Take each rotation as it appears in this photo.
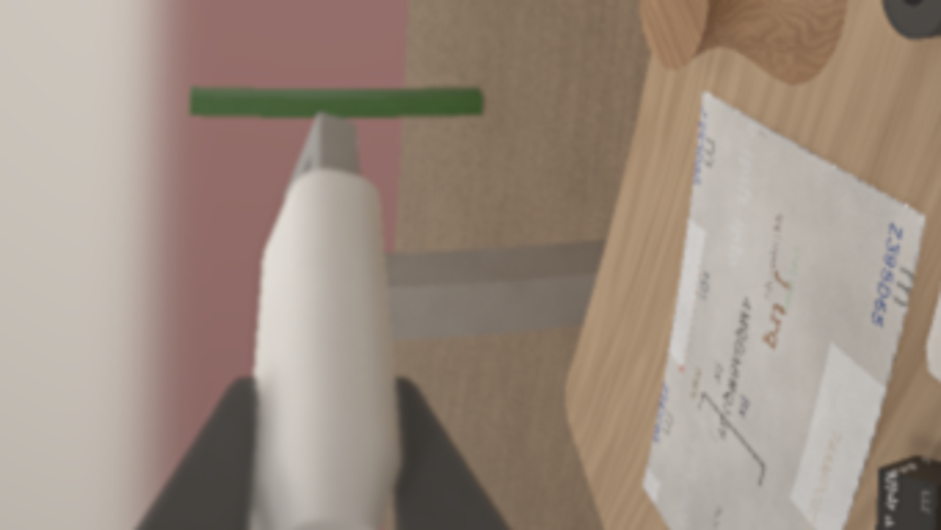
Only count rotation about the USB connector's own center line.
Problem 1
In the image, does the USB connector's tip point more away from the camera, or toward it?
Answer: away
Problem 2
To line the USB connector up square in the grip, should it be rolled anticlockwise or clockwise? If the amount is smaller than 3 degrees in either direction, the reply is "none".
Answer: anticlockwise
